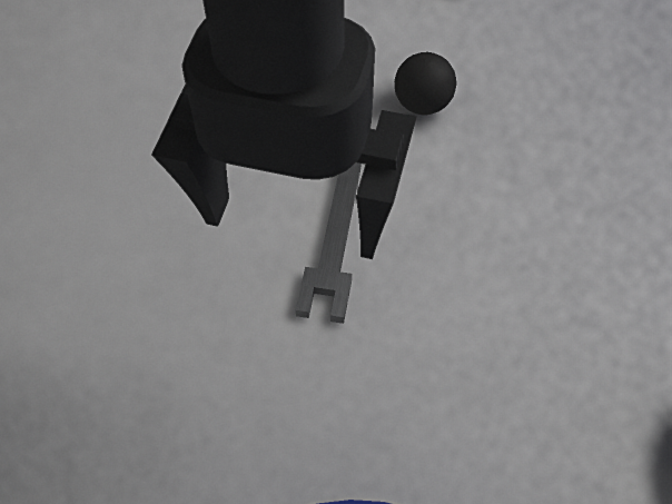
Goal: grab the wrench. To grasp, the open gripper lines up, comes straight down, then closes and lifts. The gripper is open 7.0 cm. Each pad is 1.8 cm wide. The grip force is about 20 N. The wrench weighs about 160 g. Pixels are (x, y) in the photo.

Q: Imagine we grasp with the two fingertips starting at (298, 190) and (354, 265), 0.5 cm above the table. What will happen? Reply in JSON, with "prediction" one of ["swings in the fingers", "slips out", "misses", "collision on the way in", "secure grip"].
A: {"prediction": "collision on the way in"}
